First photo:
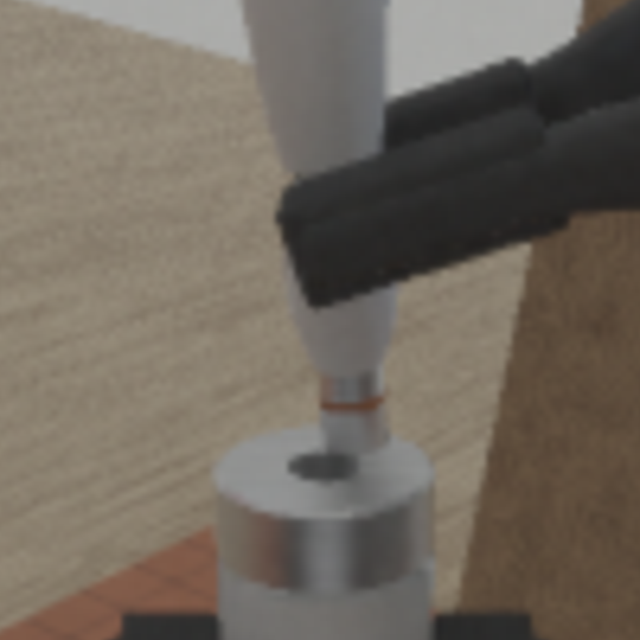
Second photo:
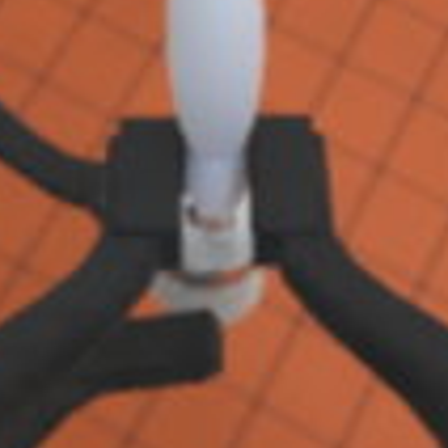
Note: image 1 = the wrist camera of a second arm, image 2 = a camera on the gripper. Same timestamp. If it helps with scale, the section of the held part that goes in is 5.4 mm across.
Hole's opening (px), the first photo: x=324, y=466
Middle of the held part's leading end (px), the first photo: x=356, y=443
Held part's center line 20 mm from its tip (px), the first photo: x=333, y=201
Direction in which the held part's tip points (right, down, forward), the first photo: [0.09, 0.90, 0.43]
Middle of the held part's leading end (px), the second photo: x=216, y=225
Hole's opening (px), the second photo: x=207, y=212
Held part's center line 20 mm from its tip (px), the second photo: x=216, y=148
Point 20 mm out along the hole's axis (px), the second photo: x=207, y=147
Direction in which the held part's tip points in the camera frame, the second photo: [0.01, 0.61, 0.79]
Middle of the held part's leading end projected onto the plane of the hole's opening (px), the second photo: x=216, y=229
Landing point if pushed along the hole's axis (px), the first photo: x=356, y=460
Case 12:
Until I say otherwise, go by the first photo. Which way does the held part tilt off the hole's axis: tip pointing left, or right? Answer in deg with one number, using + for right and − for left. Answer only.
5
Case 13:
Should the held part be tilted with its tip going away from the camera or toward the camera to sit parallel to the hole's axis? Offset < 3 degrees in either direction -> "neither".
neither
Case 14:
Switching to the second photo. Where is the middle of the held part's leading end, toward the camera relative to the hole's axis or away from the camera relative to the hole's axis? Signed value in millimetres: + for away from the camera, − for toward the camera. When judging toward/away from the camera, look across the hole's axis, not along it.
-3
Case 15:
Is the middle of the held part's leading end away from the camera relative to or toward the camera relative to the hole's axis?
Toward
